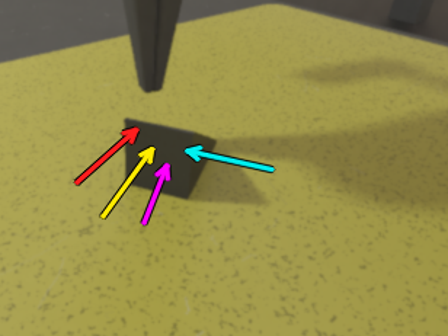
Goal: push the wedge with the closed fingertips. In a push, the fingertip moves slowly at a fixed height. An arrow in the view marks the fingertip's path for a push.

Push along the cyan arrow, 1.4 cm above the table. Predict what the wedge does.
It slides along with almost no turn.
